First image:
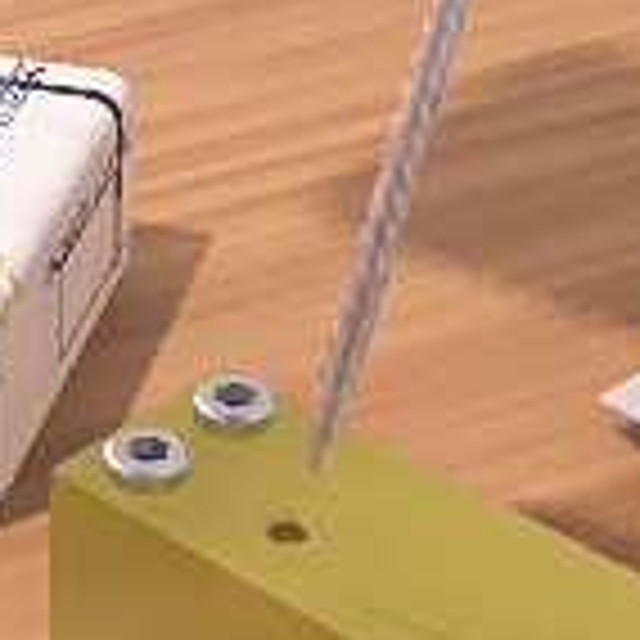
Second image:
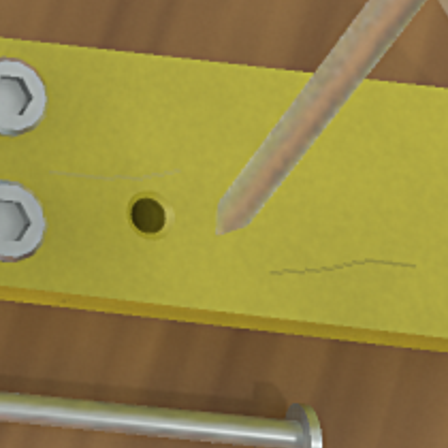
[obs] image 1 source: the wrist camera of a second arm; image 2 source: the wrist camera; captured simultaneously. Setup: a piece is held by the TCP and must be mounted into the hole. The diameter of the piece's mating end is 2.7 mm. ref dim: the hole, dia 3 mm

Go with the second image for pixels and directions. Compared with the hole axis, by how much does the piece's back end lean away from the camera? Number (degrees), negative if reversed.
3
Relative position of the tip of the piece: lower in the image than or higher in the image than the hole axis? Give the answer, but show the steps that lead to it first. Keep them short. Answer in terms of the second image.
Tip at (218, 233), hole at (150, 215)
Gap along the axis ≈ 7.3 mm
Pushed straight in, it lands at (184, 237)
Its miss has a component of 26.2 px down in the image
Scale that way ≈ 12.36 px/mm
Offset = 26.2 / 12.36 = 2.1 mm
Answer: Lower
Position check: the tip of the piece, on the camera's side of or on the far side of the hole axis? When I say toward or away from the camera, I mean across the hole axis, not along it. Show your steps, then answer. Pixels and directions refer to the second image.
The second image: tip at (218, 233), hole at (150, 215)
The first image: tip at (310, 474), hole at (287, 527)
Let g be the gap along the axis, d the offset away from the second image's camera, and s the offset downward in the second image
s ≈ 2.1 mm
In the second image it looks 4.8 mm out along the axis: 0.35 g + 0.94 d - 0.02 s = 4.8
In the first image it looks 4.0 mm out along the axis: 0.8 g - 0.24 d - 0.55 s = 4.0
Solving: g = 7.2 mm, d = 2.5 mm
Answer: Far side
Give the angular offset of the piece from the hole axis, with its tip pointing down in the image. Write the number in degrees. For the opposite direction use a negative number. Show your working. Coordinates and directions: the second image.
Tip at (218, 233)
30 mm back along its center line: (360, 48)
If it were straight, that would be at (398, 213)
The difference has a component of 171.3 px up in the image
At about 15.7 px/mm, that's 171.3 / 15.7 = 10.9 mm
Its back end leans asin(10.9 / 30) = 21° that way, so its tip points down in the image
Answer: 21
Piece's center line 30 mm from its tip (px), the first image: (426, 79)
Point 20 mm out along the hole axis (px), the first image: (304, 305)
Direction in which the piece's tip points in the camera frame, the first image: [-0.22, 0.92, 0.33]
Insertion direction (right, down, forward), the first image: [0.01, 0.80, 0.60]
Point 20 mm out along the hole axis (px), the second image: (245, 201)
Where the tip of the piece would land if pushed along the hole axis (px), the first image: (304, 552)
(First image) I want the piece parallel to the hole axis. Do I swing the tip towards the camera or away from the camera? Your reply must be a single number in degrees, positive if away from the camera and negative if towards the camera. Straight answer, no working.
19
